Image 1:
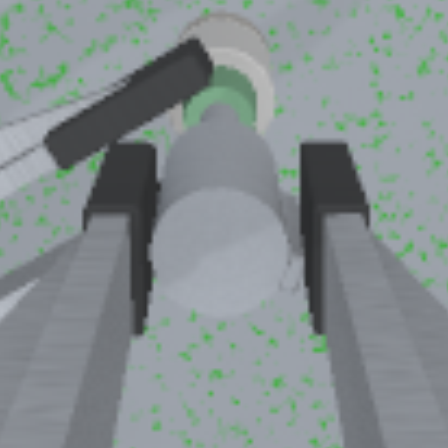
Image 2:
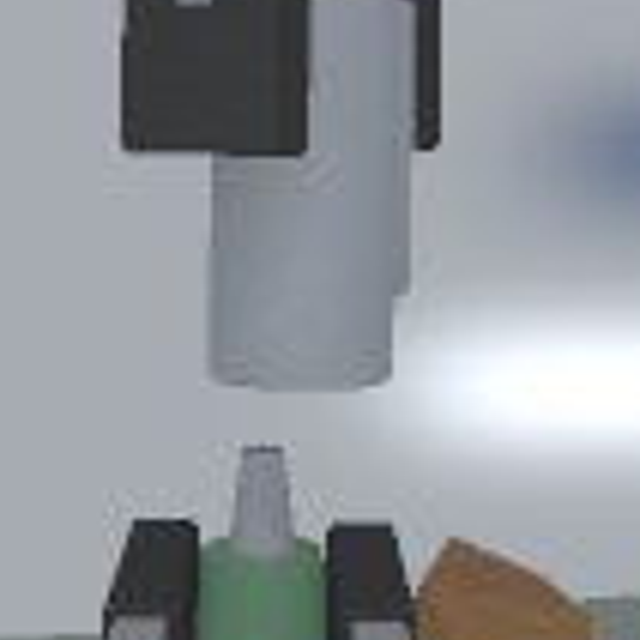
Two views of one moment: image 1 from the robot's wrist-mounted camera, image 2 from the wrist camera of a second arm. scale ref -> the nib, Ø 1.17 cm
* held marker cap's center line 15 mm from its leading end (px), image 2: (303, 196)
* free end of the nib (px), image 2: (262, 449)
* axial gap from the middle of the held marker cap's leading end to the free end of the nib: 6 mm
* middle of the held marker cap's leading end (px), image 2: (300, 377)
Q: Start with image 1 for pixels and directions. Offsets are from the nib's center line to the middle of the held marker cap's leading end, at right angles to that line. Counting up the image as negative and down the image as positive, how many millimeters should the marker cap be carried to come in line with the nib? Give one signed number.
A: -3 mm
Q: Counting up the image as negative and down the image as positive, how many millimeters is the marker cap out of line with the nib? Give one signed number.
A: +3 mm
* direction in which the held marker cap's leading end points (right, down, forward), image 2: [-0.02, 1.00, 0.05]
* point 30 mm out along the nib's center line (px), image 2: (267, 91)
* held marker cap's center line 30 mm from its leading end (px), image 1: (219, 245)
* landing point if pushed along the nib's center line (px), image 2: (299, 453)
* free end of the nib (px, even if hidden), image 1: (219, 136)
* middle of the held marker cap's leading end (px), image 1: (220, 172)
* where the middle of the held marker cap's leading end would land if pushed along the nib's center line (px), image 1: (220, 160)
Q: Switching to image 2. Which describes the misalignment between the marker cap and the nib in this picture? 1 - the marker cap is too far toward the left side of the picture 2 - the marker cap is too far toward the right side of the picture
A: 2
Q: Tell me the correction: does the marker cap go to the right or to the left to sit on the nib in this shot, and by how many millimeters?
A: To the left, 3 millimeters
